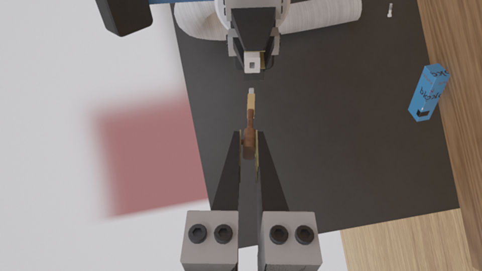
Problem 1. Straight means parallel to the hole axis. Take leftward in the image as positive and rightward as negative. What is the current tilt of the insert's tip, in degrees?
-2.2°

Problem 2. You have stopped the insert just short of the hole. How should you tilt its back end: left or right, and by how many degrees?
Right, 2.2°

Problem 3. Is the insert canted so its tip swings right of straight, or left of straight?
Right

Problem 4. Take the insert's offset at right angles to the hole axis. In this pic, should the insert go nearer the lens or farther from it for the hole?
Nearer

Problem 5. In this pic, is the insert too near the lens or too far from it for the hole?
Too far
